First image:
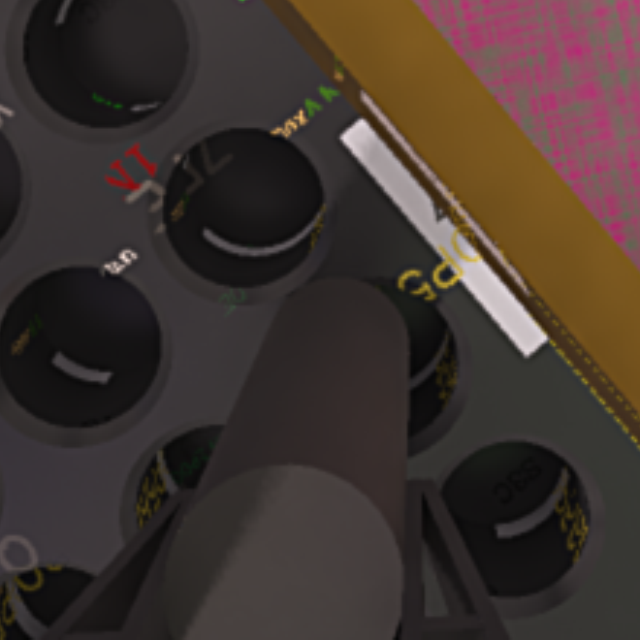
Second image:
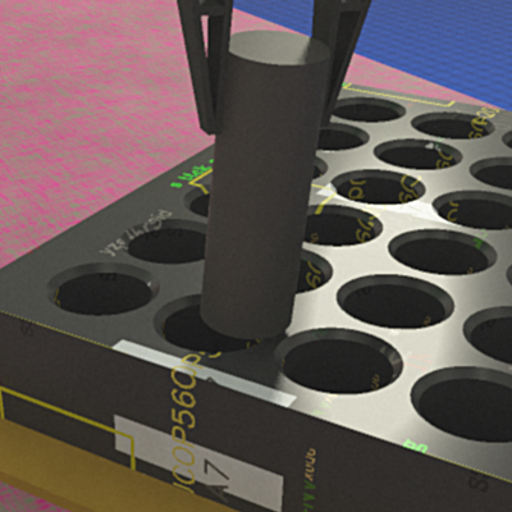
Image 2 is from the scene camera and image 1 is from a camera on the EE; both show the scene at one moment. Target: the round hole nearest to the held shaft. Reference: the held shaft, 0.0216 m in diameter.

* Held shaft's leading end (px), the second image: (246, 314)
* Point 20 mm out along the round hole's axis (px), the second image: (214, 244)
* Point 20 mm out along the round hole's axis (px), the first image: (381, 433)
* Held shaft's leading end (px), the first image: (337, 350)
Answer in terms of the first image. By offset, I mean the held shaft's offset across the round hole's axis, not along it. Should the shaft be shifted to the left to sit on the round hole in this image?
No
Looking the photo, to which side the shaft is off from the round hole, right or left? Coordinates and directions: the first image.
Left
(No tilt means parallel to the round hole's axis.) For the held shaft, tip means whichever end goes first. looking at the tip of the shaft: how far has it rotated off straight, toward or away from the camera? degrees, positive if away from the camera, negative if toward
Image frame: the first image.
+3°
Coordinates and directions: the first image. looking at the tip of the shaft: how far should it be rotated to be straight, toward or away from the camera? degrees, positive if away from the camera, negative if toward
-3°
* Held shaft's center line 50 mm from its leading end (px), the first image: (299, 518)
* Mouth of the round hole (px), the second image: (213, 321)
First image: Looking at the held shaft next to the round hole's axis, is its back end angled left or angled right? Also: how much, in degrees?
Left, 3°
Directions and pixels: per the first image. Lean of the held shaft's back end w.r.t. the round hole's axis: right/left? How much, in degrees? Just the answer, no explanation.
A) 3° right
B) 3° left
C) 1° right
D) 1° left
B
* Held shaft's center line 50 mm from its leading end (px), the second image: (269, 107)
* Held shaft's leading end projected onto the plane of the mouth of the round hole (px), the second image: (245, 326)
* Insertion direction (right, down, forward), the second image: [0.01, 0.84, 0.55]
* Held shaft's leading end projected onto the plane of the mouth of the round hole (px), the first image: (338, 341)
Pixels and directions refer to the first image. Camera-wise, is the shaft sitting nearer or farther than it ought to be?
nearer
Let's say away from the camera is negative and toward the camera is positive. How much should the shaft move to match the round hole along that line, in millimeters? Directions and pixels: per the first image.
-5 mm
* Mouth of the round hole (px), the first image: (379, 370)
